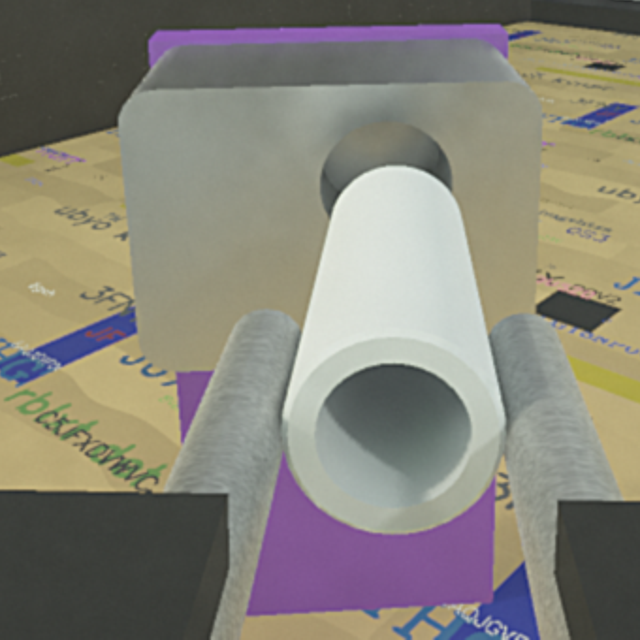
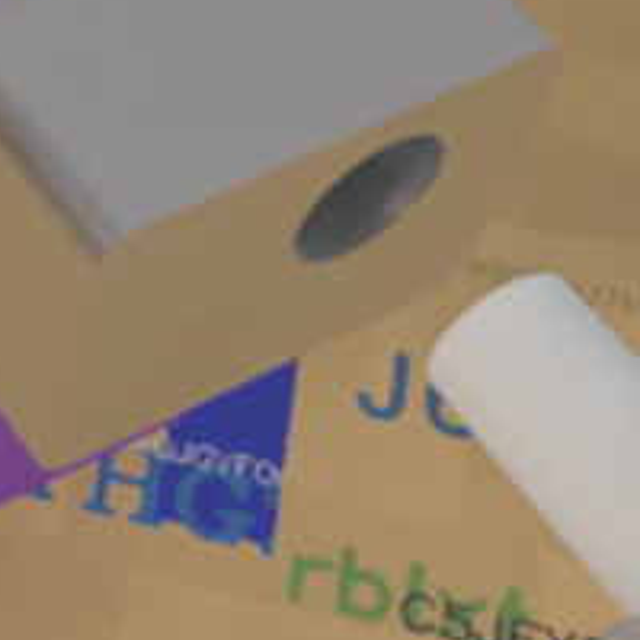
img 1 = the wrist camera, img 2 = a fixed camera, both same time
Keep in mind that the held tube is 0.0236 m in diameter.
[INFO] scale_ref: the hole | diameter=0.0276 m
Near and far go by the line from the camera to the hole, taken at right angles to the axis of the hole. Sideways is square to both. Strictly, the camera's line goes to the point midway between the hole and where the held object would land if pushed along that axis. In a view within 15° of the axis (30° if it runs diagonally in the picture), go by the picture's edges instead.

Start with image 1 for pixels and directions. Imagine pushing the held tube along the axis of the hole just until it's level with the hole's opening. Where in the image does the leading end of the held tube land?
(386, 178)
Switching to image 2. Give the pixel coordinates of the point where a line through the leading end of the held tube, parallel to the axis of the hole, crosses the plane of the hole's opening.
(372, 193)
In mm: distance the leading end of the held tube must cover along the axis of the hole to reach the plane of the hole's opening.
28 mm
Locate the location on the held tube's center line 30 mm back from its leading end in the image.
(636, 490)
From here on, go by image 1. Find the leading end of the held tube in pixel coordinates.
(396, 230)
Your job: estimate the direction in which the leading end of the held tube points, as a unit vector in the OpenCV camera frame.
[0.01, -0.20, 0.98]
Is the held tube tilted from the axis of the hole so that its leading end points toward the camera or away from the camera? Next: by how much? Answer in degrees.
Away, 6 deg
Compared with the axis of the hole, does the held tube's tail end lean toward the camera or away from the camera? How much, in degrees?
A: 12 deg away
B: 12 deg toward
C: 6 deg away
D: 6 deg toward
D
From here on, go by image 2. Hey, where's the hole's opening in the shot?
(369, 199)
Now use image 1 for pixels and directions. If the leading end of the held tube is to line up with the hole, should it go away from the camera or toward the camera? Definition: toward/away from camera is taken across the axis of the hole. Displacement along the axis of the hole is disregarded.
Away
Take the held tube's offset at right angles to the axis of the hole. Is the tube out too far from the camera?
No
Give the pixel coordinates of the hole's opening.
(386, 185)
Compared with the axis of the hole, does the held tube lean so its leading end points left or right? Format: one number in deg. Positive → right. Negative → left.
+3
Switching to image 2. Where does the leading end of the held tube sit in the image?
(498, 333)
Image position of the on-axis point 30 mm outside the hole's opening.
(502, 348)
